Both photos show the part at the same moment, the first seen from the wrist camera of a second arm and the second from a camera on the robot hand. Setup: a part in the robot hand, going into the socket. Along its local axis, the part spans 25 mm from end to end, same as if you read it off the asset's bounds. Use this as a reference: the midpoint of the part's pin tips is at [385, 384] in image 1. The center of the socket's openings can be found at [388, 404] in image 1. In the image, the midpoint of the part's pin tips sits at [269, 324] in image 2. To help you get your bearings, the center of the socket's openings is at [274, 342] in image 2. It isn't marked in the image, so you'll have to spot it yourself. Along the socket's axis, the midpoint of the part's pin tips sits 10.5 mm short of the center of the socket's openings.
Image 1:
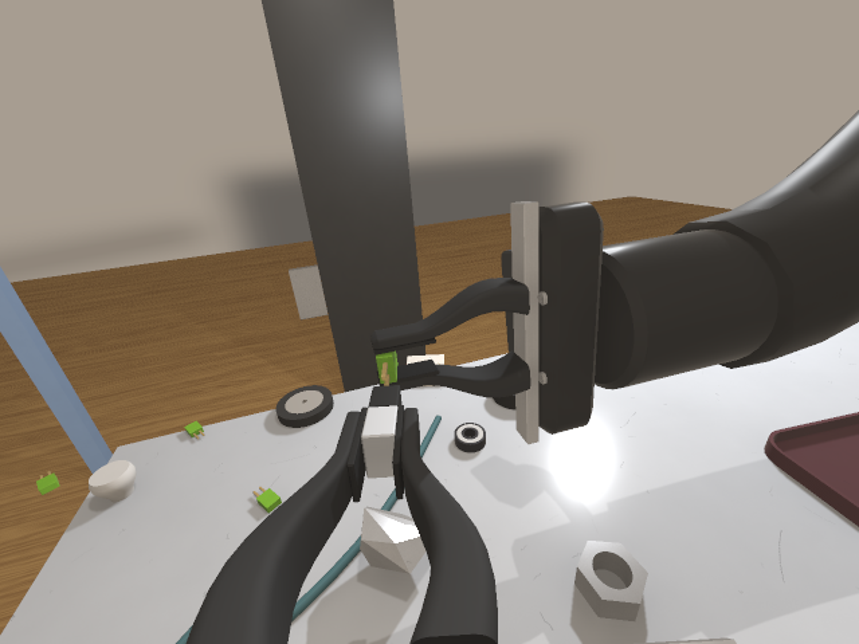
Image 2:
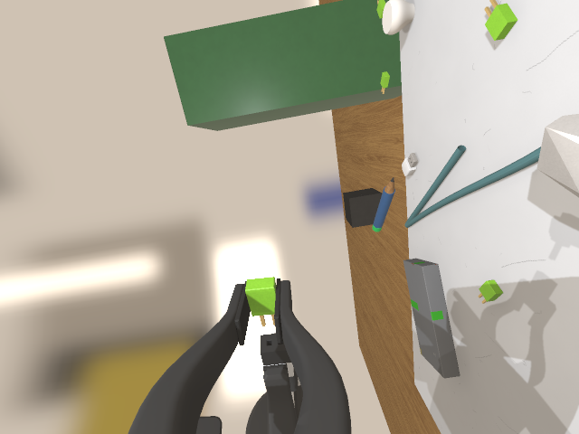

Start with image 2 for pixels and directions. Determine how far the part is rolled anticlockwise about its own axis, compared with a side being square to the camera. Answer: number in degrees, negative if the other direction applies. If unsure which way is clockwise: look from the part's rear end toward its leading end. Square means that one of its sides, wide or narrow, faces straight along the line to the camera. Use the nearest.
-14

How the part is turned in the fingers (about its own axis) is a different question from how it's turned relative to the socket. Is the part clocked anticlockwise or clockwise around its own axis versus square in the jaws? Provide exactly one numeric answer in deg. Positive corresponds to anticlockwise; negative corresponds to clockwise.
0

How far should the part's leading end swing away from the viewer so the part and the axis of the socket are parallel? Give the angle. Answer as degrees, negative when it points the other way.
2

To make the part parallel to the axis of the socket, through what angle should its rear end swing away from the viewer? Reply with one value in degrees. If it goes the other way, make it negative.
-2

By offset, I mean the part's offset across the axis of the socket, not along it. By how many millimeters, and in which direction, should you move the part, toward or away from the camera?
2.0 mm toward the camera

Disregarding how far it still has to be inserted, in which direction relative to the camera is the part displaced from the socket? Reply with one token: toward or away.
away

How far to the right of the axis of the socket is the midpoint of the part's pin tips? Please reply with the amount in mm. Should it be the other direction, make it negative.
-0.8

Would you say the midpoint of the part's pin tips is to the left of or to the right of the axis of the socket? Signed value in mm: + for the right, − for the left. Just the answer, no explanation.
-0.8
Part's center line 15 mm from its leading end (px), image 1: [387, 363]
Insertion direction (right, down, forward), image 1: [0.02, 0.35, -0.94]
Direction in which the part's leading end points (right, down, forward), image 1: [0.06, 0.38, -0.92]
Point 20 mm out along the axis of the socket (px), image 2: [269, 314]
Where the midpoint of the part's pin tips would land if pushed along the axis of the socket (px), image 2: [272, 338]
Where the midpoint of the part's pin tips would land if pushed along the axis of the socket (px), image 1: [381, 402]

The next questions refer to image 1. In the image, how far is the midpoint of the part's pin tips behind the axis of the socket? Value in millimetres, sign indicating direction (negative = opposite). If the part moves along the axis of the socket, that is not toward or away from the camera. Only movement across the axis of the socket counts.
-0.7
